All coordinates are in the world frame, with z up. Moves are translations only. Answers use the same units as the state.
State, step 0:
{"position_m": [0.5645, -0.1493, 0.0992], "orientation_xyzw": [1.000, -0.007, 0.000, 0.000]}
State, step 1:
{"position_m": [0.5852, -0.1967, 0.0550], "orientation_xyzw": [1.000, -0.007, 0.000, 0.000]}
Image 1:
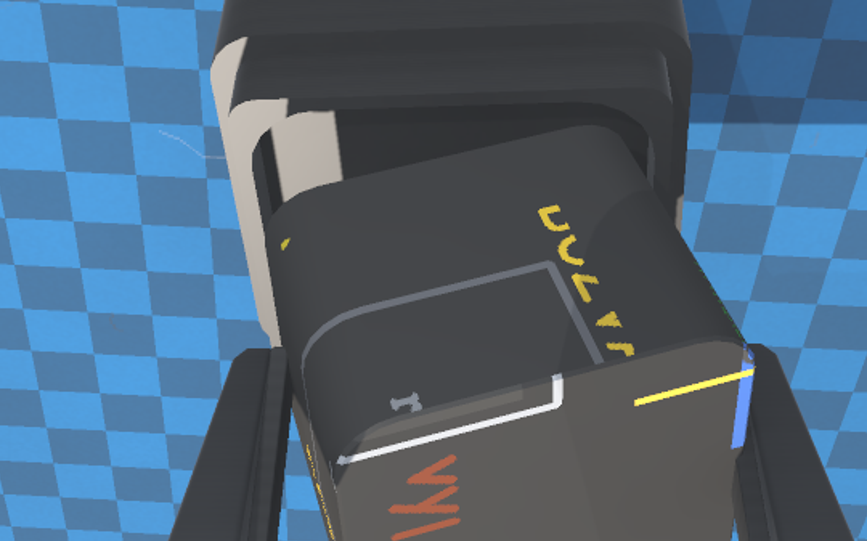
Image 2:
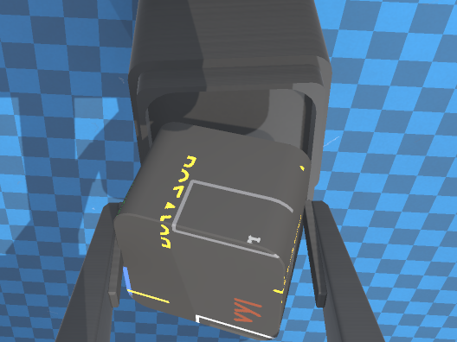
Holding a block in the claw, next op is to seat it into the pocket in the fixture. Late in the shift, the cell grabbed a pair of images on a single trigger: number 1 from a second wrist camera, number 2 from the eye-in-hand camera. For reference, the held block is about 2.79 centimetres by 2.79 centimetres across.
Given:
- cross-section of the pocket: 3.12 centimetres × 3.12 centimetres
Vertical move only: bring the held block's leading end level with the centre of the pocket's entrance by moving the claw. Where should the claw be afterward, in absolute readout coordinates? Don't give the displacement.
[0.5852, -0.1967, 0.0488]

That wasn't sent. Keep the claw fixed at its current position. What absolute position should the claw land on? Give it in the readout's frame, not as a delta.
[0.5852, -0.1967, 0.0550]

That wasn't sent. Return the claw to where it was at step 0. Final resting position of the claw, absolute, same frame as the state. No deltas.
[0.5645, -0.1493, 0.0992]
